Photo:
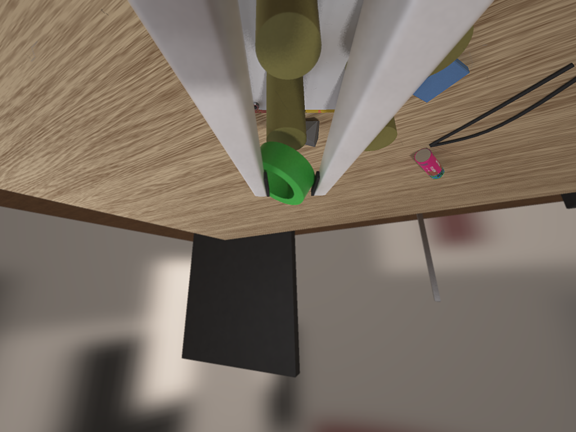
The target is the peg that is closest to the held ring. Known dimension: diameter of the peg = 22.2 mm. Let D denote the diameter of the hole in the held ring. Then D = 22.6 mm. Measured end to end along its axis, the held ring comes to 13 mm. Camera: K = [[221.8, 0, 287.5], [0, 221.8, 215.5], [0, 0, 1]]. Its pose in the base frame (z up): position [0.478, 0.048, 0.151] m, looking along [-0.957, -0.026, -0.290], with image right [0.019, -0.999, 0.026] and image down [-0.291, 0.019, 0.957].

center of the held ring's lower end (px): (286, 166)
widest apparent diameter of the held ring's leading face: 64 px
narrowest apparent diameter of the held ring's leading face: 33 px
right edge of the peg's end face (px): (306, 140)
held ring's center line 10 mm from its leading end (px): (277, 180)
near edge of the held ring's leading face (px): (287, 145)
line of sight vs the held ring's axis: 60 degrees
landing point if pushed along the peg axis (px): (286, 139)
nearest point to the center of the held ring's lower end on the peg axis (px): (287, 166)
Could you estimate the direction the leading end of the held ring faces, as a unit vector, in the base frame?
[-0.08, -0.50, -0.86]
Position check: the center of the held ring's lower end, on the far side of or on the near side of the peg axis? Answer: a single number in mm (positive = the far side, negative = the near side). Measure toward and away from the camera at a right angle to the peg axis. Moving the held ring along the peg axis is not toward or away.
-0.8
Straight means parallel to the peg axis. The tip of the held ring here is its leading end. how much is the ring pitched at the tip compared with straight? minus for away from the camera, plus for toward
-6°
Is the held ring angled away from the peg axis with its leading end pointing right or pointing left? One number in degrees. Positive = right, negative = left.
30
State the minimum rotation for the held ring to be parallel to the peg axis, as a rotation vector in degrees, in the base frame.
[30, -5, 0]
